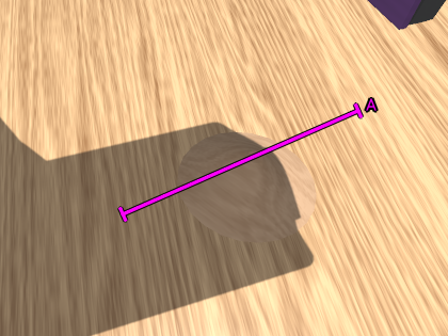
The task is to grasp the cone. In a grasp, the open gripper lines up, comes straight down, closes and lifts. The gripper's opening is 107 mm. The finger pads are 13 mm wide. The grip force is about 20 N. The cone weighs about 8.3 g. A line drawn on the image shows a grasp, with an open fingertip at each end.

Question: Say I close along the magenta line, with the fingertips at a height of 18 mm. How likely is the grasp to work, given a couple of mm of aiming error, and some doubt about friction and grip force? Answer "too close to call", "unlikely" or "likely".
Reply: unlikely
